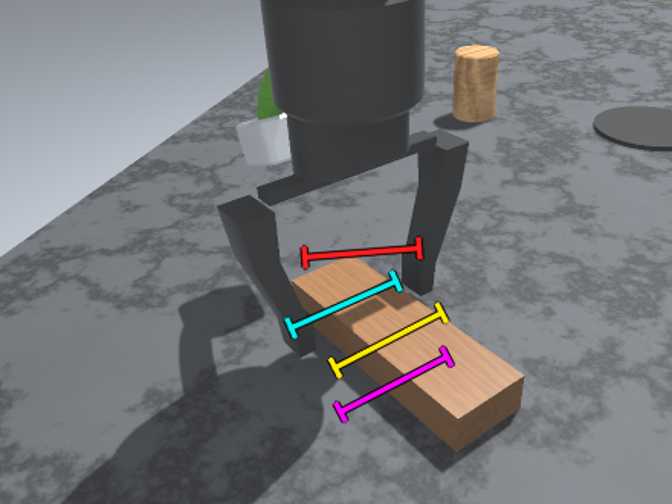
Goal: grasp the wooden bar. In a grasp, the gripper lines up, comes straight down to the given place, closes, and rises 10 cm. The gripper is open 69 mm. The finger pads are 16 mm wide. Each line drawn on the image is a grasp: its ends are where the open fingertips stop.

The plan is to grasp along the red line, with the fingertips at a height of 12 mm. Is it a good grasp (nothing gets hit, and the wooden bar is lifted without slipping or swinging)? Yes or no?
No
